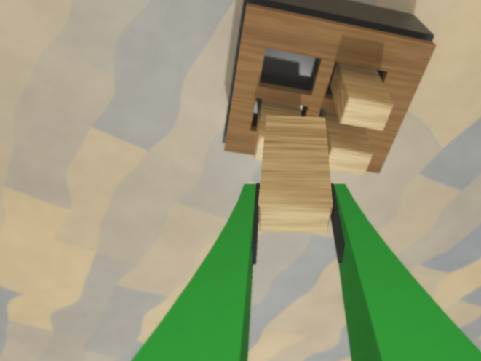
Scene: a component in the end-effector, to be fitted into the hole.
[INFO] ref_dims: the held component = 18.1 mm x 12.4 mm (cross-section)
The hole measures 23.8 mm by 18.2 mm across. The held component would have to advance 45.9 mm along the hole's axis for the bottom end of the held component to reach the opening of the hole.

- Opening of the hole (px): [289, 72]
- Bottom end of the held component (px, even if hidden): [295, 129]
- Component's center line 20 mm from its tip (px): [294, 180]
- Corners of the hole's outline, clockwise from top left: [265, 48], [321, 58], [311, 95], [258, 86]
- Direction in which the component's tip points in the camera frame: [-0.01, -0.66, 0.75]
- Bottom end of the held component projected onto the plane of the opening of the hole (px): [291, 67]
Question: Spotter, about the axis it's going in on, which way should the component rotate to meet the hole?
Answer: Clockwise
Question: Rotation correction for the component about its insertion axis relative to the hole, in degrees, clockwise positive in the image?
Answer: +10
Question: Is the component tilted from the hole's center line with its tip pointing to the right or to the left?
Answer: Right
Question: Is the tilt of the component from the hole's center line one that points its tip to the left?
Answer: No
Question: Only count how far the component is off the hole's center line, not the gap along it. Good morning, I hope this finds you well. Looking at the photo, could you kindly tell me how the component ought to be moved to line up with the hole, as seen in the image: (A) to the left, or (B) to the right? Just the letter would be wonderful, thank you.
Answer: A
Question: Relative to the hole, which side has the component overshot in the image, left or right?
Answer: Right
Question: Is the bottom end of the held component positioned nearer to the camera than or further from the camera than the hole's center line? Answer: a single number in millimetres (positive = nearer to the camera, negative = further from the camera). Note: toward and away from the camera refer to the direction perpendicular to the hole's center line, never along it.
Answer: 3
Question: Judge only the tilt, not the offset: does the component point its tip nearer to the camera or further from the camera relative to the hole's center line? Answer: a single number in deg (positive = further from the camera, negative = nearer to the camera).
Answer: -10
